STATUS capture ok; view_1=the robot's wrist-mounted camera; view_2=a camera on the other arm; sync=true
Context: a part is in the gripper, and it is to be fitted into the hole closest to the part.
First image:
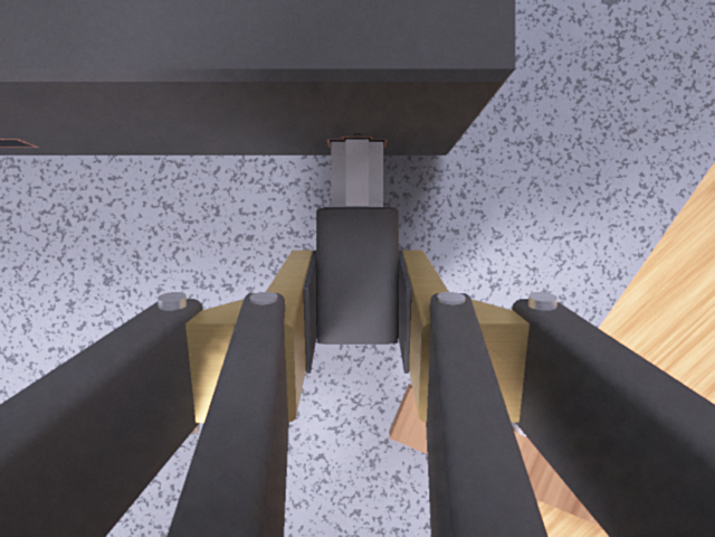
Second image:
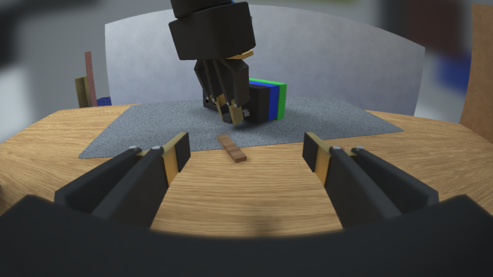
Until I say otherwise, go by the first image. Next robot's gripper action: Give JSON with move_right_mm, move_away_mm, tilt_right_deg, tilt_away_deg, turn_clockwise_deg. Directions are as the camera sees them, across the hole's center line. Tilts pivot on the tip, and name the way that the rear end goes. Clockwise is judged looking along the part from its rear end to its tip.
{"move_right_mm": 0.0, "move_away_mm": -0.3, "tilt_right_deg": 0, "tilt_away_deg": 0, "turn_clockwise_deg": 0}
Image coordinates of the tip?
[357, 144]
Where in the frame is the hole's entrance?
[357, 143]
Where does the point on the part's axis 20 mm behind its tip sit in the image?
[357, 231]
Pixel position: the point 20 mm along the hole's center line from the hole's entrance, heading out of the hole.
[357, 230]
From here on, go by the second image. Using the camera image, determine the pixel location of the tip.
[246, 112]
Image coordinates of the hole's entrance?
[246, 112]
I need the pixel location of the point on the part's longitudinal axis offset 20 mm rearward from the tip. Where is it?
[238, 115]
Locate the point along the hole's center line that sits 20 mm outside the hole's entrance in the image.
[238, 115]
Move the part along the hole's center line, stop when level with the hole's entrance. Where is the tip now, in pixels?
[246, 112]
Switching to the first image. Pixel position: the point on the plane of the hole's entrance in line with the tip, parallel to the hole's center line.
[357, 143]
